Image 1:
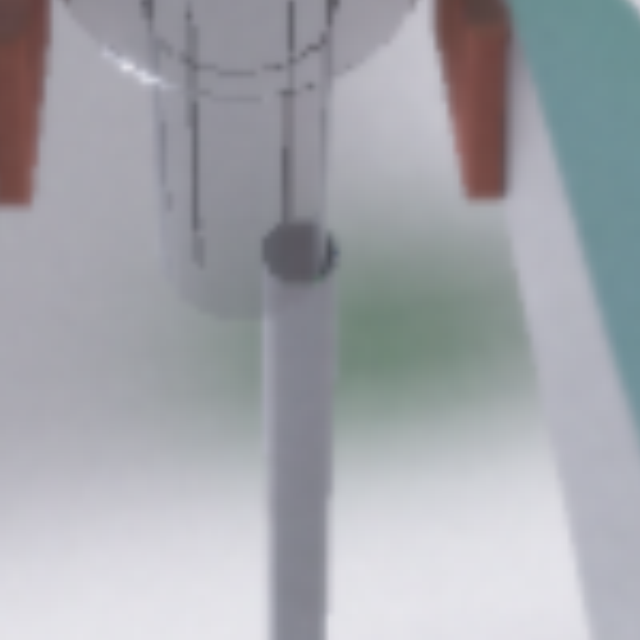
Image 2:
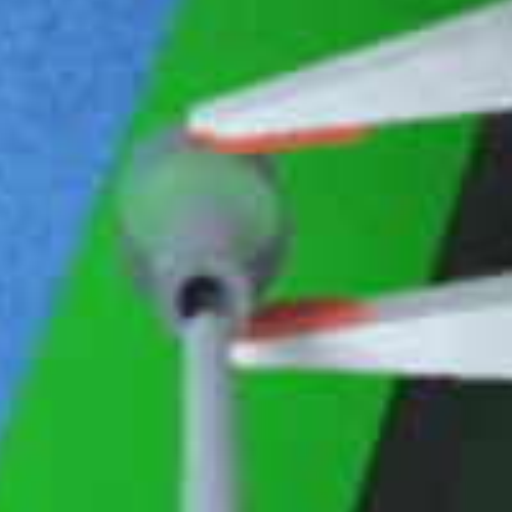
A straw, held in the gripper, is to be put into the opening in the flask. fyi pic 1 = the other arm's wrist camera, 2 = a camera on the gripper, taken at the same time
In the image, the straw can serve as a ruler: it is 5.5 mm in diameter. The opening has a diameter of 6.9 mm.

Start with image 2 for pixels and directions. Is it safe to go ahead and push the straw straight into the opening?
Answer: No. Move the straw 4.2 mm toward the top of the picture. Then push it straight in.
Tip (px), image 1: (299, 252)
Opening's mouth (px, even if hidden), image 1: (241, 248)
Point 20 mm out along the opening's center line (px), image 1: (242, 382)
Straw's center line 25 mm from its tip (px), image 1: (298, 415)
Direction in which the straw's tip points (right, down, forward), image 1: [-0.04, -0.65, -0.76]
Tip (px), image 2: (206, 335)
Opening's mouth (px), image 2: (204, 301)
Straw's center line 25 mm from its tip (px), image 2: (208, 393)
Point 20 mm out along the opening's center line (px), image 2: (205, 343)
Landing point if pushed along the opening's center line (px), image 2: (206, 334)
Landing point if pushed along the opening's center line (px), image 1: (299, 251)
